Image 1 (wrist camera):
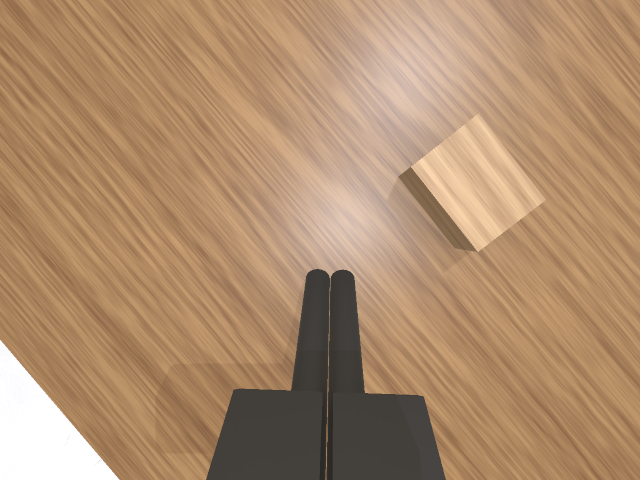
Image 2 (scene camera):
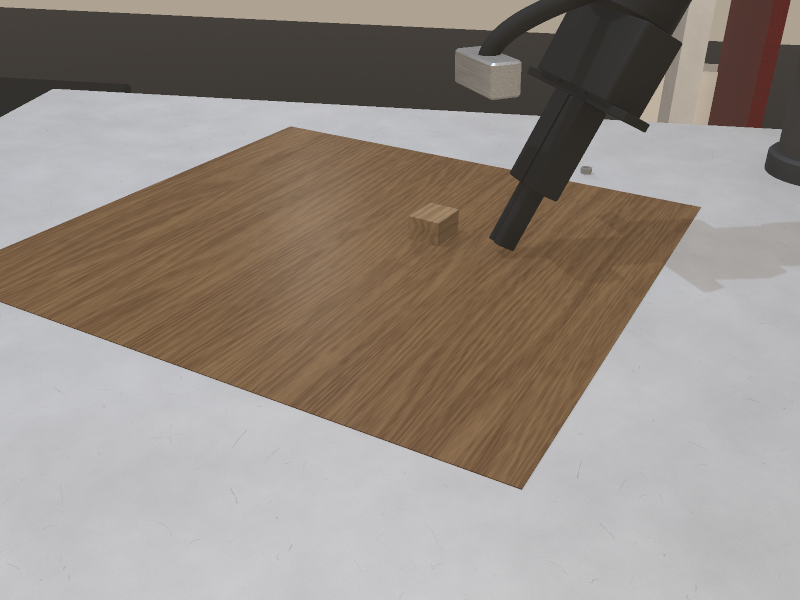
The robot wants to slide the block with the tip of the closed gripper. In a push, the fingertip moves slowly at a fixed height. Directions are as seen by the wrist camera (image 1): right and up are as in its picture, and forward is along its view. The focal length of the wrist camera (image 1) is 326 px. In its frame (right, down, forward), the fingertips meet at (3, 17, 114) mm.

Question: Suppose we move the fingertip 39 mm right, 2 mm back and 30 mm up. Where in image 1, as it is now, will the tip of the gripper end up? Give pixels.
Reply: (443, 204)

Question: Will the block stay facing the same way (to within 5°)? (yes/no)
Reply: yes
